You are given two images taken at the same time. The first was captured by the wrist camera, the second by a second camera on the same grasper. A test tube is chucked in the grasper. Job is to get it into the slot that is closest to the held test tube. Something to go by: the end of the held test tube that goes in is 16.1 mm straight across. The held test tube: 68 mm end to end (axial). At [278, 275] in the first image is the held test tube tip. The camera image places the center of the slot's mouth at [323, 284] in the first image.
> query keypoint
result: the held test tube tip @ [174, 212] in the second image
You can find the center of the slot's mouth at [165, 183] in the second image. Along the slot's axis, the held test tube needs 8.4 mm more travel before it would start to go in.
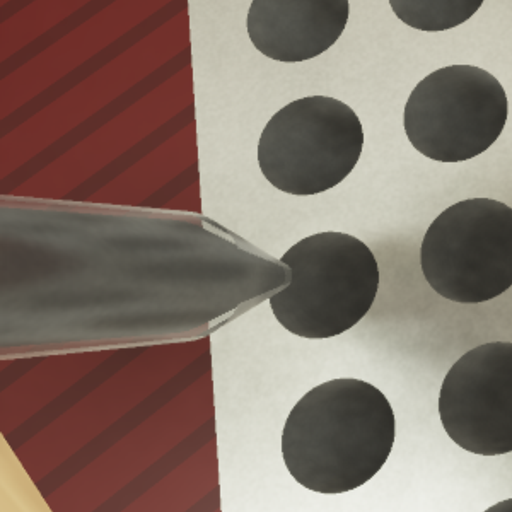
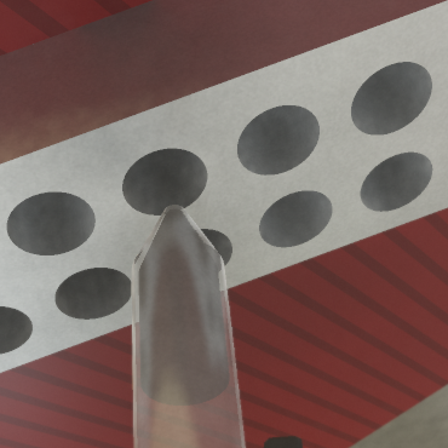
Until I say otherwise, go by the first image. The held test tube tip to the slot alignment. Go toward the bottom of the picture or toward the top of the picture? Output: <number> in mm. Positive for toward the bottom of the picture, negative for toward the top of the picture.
-0.2
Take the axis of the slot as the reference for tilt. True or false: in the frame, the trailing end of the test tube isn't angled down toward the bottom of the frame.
False
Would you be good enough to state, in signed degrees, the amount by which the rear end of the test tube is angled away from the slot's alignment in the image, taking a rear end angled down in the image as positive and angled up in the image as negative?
+11°
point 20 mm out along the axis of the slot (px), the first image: [205, 257]
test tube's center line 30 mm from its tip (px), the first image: [30, 277]
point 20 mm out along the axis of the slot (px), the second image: [190, 257]
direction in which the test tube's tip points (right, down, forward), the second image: [-0.10, -0.77, 0.64]
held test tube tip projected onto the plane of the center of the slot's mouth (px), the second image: [164, 182]
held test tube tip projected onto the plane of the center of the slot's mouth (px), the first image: [322, 285]
